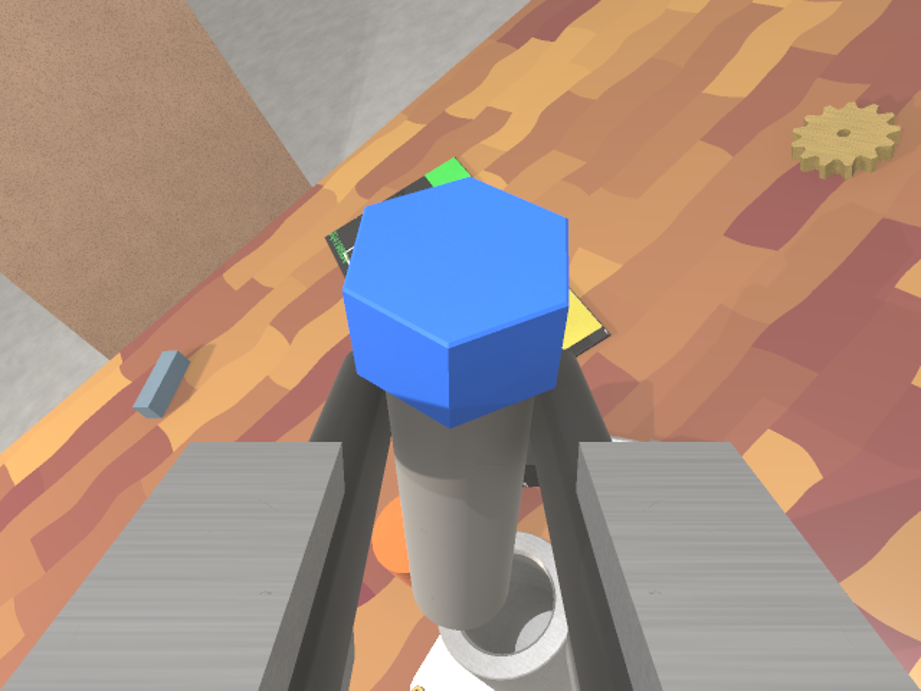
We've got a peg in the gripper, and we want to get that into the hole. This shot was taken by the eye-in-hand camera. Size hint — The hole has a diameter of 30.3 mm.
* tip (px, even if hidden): (460, 583)
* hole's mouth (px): (504, 600)
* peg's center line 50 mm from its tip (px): (460, 503)
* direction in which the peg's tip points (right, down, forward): [0.00, 0.64, 0.77]
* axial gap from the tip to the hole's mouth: 11 mm
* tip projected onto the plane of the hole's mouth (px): (473, 595)
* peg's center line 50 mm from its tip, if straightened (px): (387, 512)
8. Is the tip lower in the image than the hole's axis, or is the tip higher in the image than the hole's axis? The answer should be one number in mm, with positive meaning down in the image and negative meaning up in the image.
-3
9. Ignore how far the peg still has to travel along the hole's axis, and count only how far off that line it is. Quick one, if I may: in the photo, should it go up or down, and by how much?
Down, 3 mm
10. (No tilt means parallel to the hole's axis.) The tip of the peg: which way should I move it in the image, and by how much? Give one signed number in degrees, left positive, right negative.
-21°
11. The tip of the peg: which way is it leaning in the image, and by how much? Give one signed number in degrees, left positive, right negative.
21°
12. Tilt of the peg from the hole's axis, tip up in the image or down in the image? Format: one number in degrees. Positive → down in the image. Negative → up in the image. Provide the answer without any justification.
1
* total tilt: 21 degrees
